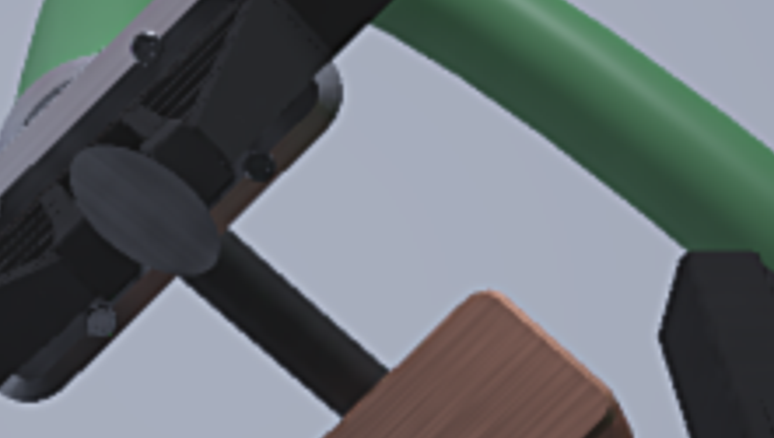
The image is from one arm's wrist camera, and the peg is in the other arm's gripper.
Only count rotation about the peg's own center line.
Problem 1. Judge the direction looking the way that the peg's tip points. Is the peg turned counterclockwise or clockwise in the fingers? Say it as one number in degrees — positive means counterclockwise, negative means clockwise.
-8

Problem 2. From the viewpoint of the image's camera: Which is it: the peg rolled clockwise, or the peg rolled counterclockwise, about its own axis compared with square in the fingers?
Counterclockwise

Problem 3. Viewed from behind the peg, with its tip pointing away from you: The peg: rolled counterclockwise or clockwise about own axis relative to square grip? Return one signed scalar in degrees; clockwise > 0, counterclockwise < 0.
8
